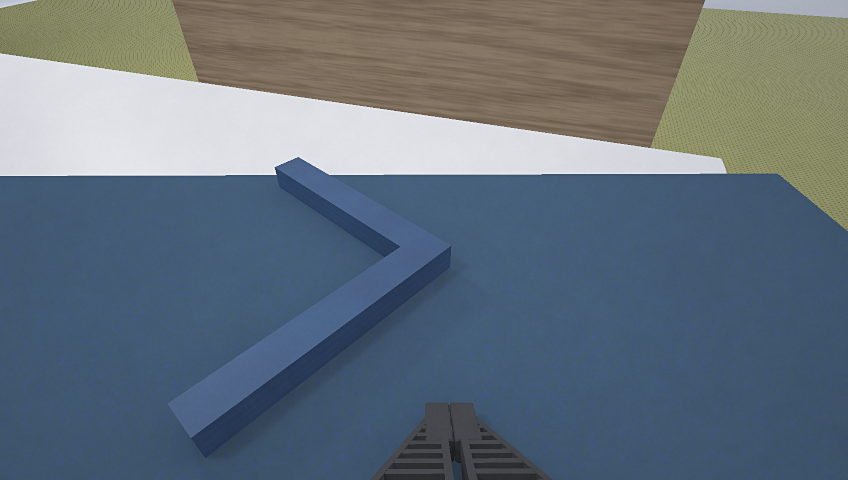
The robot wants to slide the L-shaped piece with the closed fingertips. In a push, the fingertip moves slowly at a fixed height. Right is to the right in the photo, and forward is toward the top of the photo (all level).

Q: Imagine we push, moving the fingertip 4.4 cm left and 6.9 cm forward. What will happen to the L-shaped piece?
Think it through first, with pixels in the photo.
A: The push goes from (449, 412) to (353, 278).
In the photo, it goes mostly up.
The center of mass is at (340, 259).
The push's line passes through the center of mass.
Pushing up, through the center of mass, slides it with almost no turn.
Answer: It slides along with almost no turn.

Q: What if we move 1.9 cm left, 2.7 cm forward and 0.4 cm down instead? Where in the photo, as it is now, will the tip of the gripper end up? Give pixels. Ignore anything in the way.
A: (400, 356)

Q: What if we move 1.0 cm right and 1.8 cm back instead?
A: (480, 464)
